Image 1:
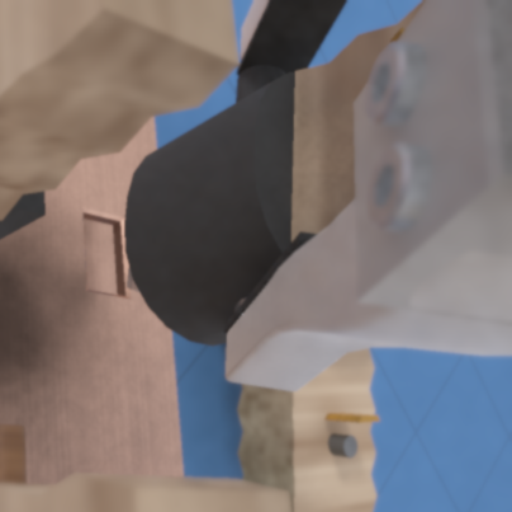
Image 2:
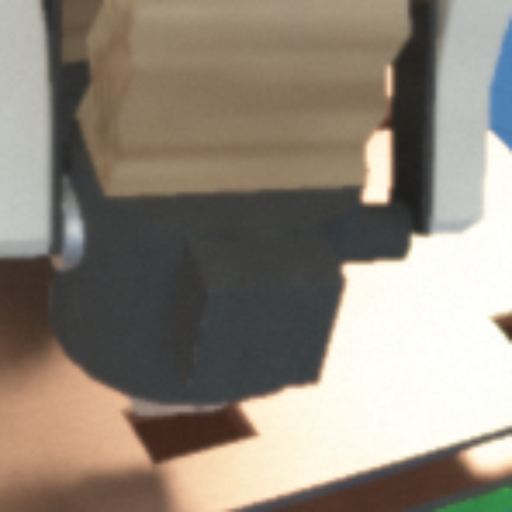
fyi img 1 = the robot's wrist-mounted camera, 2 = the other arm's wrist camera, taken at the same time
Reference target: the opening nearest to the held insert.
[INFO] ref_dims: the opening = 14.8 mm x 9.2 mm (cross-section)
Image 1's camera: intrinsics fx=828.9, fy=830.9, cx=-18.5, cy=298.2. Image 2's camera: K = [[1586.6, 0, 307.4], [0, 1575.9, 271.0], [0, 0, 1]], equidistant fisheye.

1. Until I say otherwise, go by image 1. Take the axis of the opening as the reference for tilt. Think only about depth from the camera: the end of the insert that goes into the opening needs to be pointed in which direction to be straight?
Toward the camera
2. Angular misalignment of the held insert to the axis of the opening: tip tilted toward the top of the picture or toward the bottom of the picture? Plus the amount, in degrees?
1° down
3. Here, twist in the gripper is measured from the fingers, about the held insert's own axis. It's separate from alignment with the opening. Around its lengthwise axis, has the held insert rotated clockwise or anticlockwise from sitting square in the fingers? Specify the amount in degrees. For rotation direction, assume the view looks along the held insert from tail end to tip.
0°
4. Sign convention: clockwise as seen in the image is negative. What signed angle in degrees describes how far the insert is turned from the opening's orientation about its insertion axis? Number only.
-12
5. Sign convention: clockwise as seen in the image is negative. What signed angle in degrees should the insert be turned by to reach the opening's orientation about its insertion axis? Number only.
12
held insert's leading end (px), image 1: (143, 265)
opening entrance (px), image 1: (106, 253)
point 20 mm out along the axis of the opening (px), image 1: (187, 218)
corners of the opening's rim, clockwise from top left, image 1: (85, 211), (123, 220), (128, 295), (89, 288)
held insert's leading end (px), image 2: (173, 394)
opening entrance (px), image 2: (190, 422)
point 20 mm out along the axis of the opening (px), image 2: (216, 314)
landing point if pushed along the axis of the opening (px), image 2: (163, 436)
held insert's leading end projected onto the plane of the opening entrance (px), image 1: (113, 277)
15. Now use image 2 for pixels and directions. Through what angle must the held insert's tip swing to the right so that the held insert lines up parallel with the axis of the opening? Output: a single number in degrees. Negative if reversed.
-1
